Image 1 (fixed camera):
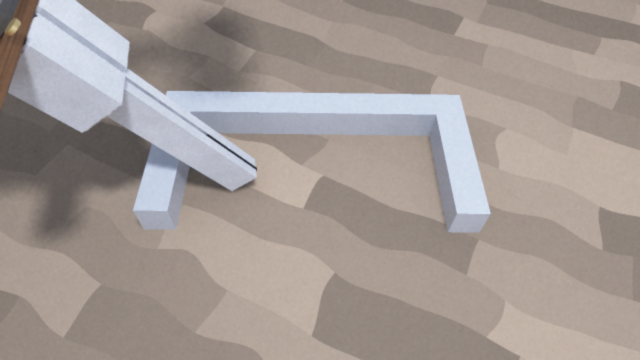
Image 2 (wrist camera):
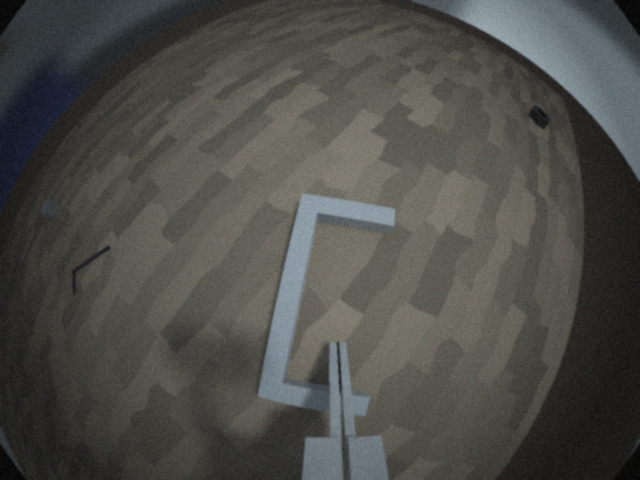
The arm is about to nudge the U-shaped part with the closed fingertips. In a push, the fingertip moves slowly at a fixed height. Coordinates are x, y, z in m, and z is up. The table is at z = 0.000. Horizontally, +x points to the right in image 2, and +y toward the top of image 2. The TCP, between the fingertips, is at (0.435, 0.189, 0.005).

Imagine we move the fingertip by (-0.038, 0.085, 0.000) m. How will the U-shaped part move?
It slides, and turns counterclockwise by about 10° (seen from above).
